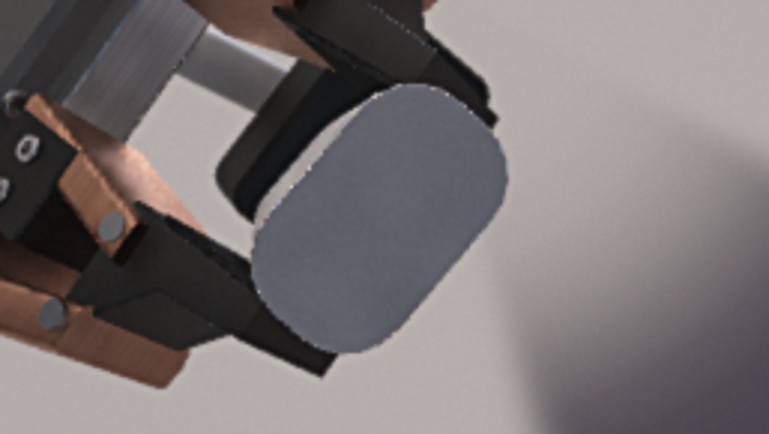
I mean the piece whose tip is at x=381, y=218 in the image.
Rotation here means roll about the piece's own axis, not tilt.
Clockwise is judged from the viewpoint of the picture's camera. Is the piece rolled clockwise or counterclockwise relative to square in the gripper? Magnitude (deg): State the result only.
clockwise, 6°

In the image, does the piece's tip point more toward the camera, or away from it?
toward

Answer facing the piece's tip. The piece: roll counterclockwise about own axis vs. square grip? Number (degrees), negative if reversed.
-6
